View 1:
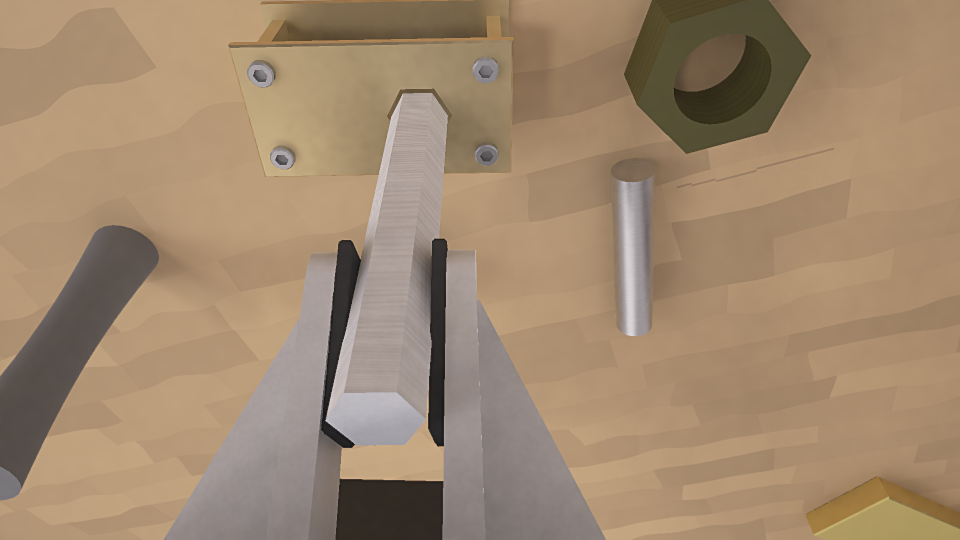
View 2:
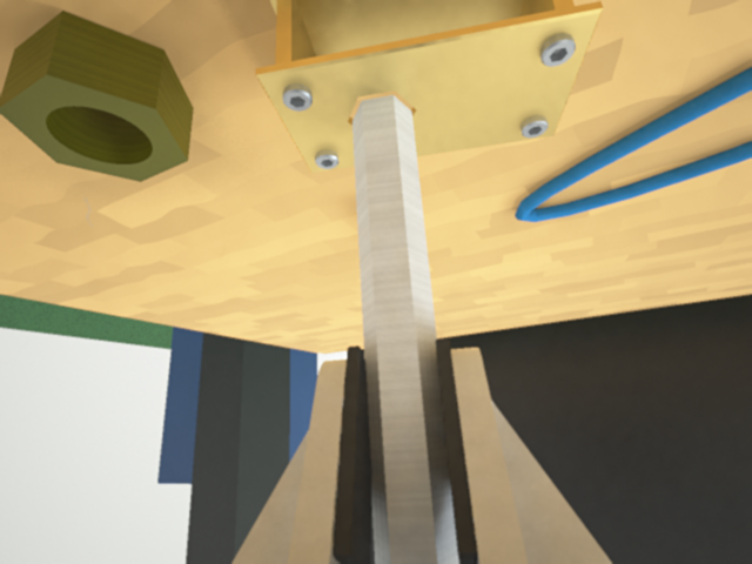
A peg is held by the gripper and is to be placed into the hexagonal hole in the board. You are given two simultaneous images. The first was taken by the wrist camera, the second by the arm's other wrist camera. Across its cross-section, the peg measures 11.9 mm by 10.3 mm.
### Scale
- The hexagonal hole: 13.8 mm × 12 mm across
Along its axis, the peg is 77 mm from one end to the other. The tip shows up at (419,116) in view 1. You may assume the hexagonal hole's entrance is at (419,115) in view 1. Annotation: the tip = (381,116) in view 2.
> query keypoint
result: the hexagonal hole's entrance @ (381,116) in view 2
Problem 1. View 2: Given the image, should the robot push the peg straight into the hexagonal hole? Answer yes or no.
Yes. It's lined up and straight, so push it straight in.
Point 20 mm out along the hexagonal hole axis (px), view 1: (412,166)
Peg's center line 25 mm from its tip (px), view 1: (410,181)
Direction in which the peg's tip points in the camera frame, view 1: [-0.01, -0.65, 0.76]
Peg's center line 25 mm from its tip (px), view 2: (391,232)
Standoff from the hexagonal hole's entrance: 0.1 mm
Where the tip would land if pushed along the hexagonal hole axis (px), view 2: (381,116)
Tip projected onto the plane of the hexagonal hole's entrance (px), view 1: (419,115)
